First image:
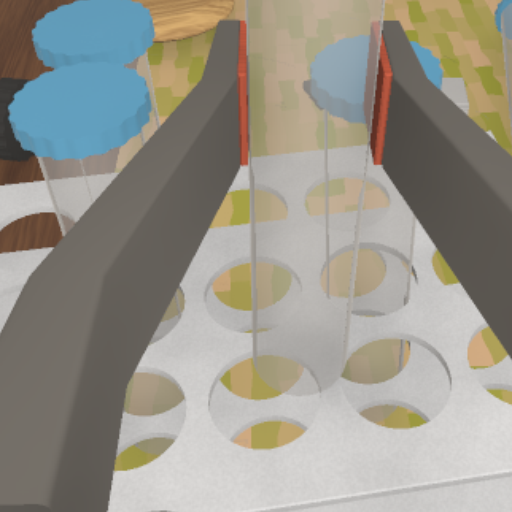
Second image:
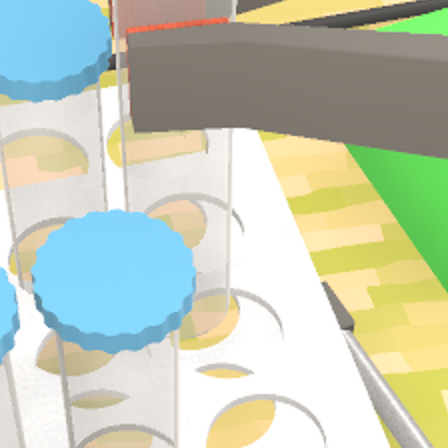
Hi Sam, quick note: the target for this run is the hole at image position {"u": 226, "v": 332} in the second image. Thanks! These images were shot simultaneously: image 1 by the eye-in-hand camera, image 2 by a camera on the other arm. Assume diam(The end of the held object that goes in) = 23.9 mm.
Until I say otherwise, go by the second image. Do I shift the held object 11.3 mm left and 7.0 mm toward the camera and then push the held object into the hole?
No. That move goes the wrong way. Tilt the held object's top 3° toward the camera, pivoting on its tip. Move the held object 11.3 mm right and 7.0 mm toward the camera. Then push it straight in.
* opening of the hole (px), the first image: (264, 396)
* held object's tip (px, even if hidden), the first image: (299, 356)
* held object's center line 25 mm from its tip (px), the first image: (302, 292)
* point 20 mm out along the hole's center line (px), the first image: (259, 346)
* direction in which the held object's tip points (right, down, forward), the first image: [-0.03, 0.79, 0.61]
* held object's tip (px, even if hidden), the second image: (180, 304)
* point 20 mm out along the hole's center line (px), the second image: (228, 279)
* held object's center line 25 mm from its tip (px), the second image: (179, 231)
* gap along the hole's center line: 1.7 mm
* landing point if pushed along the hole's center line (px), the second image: (180, 308)
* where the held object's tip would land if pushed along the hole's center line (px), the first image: (299, 360)

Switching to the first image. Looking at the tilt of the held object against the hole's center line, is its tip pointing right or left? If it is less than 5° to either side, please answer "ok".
ok
